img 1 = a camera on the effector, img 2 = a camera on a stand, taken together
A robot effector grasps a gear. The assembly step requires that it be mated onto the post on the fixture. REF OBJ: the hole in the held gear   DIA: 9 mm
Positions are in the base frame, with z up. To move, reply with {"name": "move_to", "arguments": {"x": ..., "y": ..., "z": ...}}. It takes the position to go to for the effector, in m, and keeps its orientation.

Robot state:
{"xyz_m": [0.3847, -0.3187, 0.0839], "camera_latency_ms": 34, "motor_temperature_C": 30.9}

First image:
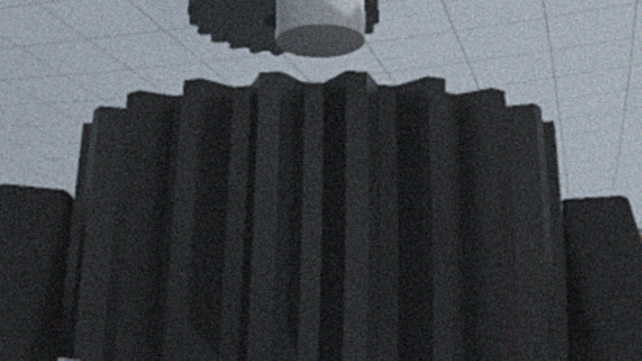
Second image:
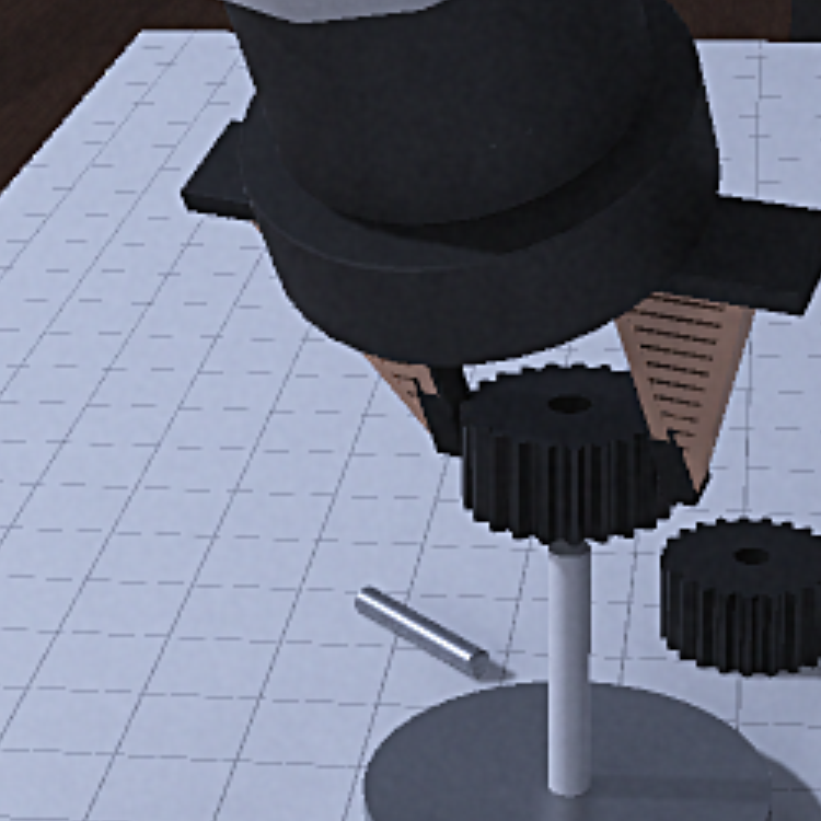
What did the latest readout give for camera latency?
34 ms
